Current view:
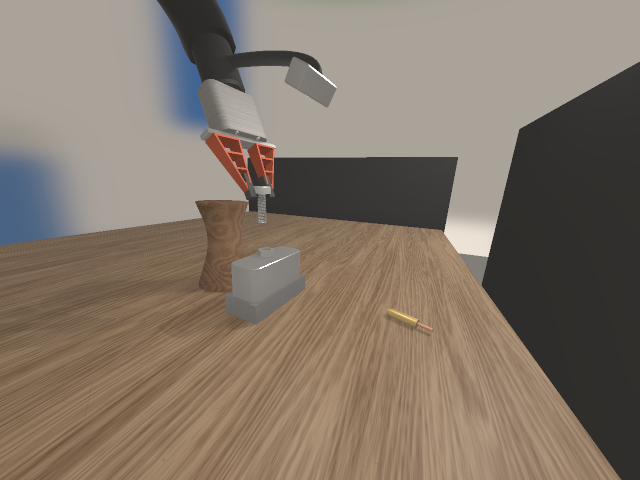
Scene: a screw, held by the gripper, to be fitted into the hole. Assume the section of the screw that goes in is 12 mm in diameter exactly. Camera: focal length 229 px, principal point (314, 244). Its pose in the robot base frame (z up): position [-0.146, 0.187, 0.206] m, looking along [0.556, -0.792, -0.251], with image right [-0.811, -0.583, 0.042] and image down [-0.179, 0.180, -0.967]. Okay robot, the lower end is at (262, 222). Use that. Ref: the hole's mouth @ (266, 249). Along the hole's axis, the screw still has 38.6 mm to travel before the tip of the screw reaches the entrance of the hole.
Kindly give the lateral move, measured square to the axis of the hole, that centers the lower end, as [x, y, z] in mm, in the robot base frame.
[0.9, -7.2, 0.0]

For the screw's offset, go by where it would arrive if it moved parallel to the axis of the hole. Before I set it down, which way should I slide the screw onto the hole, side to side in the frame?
Right

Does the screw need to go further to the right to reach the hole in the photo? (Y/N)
Y

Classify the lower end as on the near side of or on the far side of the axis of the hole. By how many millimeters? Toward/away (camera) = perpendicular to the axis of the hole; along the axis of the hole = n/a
Hard to tell from this view: probably between 20.0 mm to the near side and 2.0 mm to the far side. A closer look or another angle would help.

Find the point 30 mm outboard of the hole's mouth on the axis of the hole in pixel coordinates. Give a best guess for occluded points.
(265, 228)

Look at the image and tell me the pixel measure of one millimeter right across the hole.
0.7

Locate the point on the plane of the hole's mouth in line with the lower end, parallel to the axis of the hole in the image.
(262, 250)

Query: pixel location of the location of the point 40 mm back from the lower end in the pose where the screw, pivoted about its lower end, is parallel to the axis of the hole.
(261, 191)
